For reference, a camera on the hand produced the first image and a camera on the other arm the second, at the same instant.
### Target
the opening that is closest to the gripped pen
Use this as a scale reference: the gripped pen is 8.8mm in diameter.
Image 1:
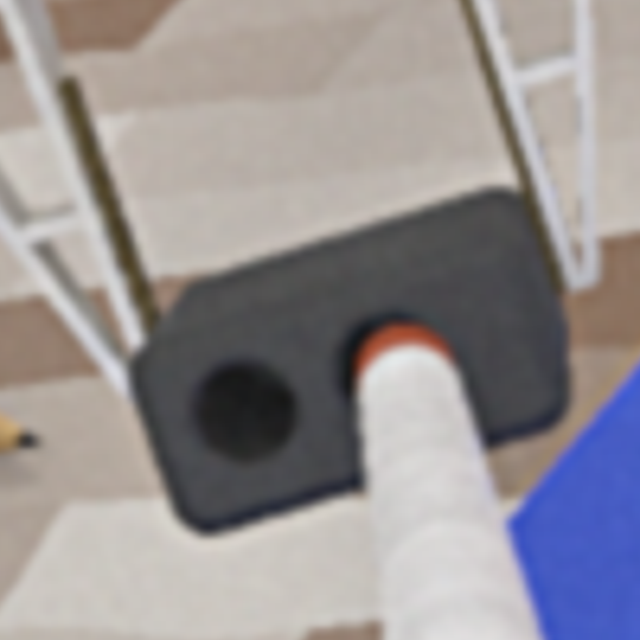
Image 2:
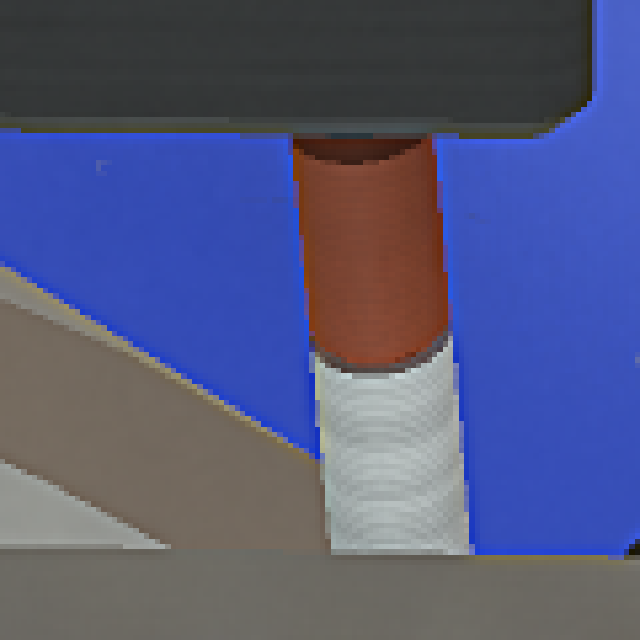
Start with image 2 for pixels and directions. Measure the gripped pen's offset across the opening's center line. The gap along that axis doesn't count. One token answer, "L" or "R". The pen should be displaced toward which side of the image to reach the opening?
L

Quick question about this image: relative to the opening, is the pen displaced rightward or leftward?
It's displaced rightward.

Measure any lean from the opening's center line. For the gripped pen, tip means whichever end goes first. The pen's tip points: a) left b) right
a
